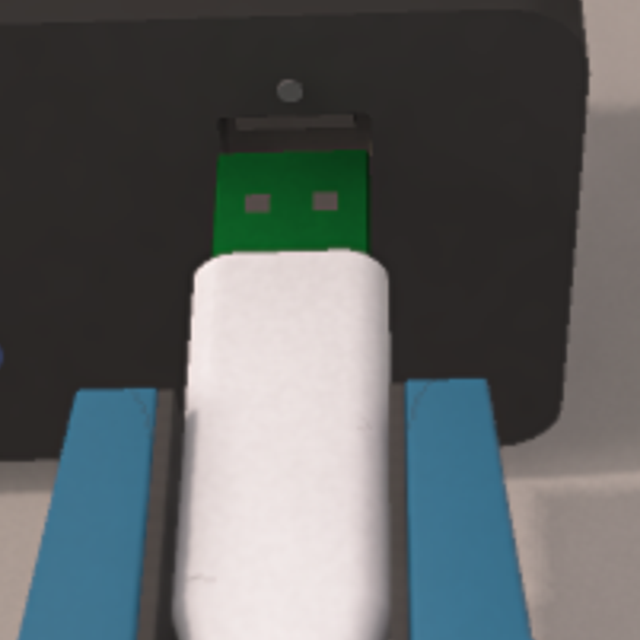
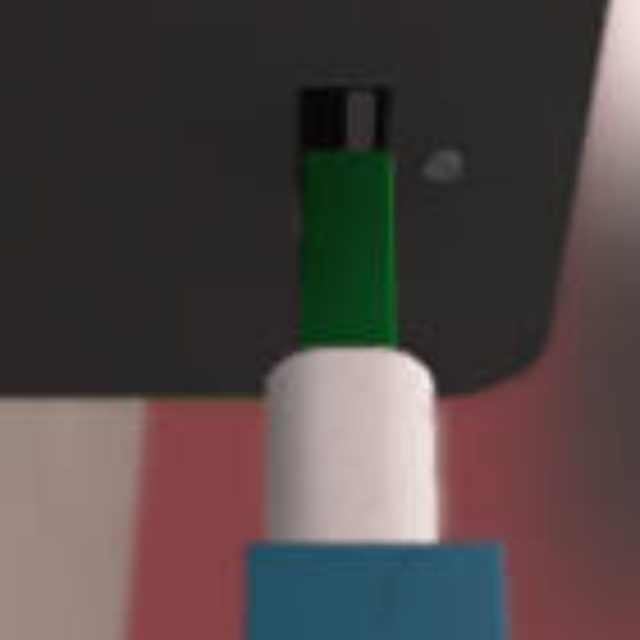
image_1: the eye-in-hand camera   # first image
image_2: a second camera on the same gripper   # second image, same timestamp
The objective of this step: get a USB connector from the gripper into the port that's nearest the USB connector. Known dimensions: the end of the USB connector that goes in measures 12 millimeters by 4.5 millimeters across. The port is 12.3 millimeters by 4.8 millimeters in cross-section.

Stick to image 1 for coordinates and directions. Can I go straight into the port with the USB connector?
Yes. It's lined up and straight, so slide it straight in.
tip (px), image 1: (295, 169)
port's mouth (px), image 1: (295, 137)
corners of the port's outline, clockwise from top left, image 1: (216, 117), (369, 113), (372, 156), (224, 160)
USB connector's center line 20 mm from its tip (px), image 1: (290, 366)
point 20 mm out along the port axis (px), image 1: (290, 328)
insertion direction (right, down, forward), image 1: [-0.02, -0.83, 0.55]
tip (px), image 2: (343, 220)
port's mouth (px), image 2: (342, 162)
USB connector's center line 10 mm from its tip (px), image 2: (346, 387)
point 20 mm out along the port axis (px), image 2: (348, 499)
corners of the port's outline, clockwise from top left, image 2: (296, 85), (393, 86), (384, 231), (295, 231)
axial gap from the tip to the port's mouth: 3.6 mm
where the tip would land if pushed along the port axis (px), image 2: (342, 162)
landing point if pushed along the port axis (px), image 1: (296, 137)
